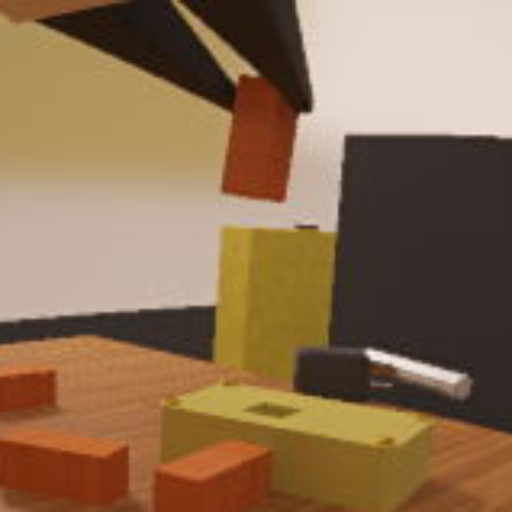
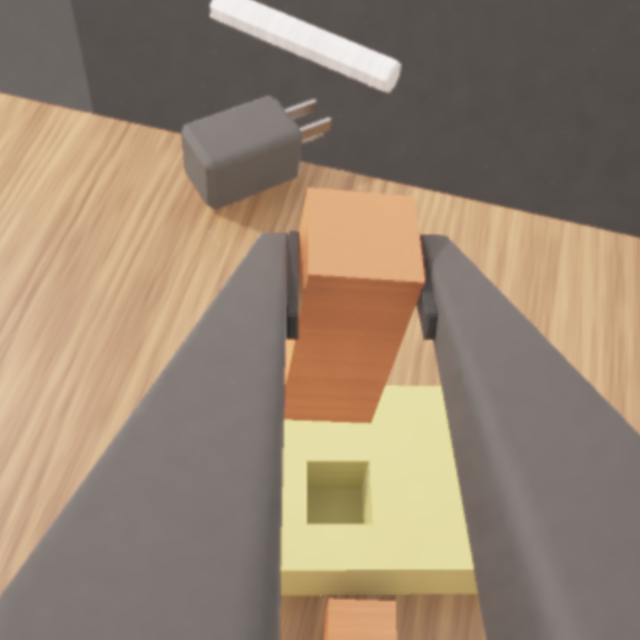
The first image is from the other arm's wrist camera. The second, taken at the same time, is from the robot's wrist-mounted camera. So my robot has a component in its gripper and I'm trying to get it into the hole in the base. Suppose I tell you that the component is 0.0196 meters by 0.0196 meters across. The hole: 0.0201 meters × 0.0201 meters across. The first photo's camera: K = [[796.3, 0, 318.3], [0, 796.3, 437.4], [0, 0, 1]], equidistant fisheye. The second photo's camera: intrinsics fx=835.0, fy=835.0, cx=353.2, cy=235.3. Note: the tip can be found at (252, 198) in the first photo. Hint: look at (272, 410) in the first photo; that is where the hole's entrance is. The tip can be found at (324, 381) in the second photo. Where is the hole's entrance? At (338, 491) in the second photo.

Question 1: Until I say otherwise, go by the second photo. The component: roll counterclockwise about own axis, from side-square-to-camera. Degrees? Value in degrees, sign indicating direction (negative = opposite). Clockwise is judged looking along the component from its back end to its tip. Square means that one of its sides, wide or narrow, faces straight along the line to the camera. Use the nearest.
14
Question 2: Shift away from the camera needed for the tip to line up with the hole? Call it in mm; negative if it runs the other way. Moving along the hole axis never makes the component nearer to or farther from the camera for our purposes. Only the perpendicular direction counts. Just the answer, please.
11
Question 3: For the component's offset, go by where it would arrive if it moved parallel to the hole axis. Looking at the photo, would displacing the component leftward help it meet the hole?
No
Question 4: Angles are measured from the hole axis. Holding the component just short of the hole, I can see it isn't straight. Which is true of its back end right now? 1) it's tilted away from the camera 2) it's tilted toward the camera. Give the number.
1
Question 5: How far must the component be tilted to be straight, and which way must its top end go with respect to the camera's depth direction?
4 degrees, top end toward the camera
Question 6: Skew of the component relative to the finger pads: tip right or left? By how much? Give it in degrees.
6° left
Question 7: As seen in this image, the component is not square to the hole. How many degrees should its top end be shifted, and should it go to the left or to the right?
3 degrees, to the left
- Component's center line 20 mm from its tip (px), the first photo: (260, 150)
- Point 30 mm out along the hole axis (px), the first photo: (276, 340)
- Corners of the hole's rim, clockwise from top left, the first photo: (240, 410), (262, 402), (303, 409), (282, 418)
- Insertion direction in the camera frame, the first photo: [-0.08, 0.96, 0.27]
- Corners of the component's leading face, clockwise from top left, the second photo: (280, 340), (366, 345), (371, 424), (278, 420)
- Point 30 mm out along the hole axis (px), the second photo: (347, 451)
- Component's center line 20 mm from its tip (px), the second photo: (338, 329)
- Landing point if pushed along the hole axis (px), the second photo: (303, 521)
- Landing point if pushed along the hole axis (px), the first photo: (239, 410)
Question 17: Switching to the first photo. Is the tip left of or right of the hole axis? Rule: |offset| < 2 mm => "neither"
Left
